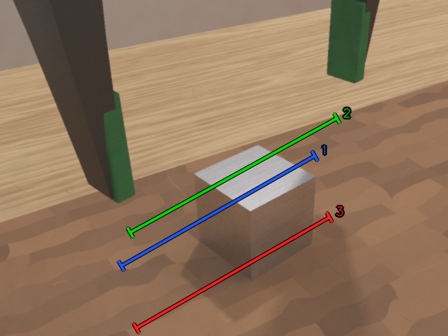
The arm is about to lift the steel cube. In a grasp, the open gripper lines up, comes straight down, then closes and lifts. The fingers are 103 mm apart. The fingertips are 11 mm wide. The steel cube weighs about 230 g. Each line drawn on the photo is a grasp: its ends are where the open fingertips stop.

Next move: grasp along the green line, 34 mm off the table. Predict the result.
The fingers miss it, and close on air.
